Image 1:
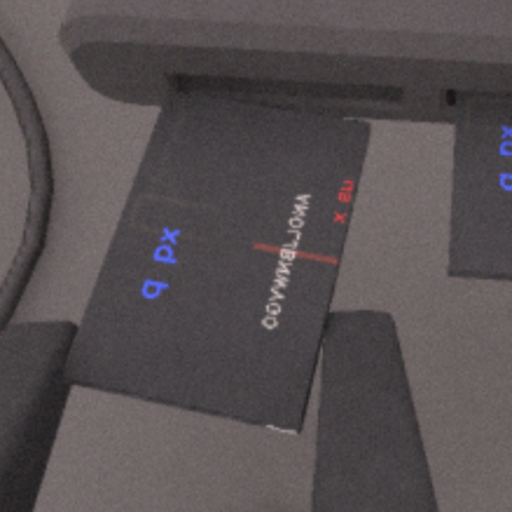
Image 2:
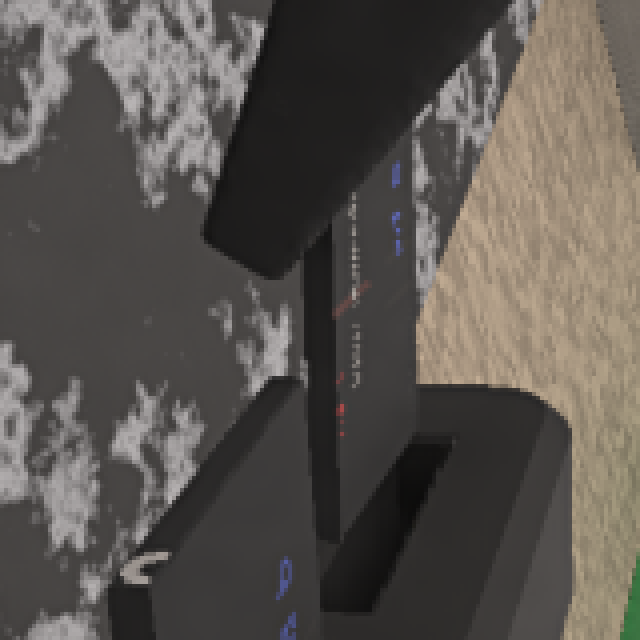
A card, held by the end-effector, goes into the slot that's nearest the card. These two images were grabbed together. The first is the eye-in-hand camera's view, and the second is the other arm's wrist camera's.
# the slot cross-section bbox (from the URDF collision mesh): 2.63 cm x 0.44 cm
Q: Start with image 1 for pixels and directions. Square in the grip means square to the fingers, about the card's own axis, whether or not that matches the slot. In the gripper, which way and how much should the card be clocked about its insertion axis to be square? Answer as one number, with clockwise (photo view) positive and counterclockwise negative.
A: 2°

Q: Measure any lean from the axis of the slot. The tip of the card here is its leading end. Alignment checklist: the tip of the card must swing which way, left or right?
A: left

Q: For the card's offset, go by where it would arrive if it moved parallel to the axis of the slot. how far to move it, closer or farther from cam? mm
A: closer, 1.8 mm

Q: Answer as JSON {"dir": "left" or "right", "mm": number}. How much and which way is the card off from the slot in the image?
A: {"dir": "left", "mm": 1.8}

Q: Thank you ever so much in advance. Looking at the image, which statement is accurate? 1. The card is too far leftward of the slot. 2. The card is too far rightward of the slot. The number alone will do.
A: 1

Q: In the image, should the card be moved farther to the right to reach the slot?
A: Yes
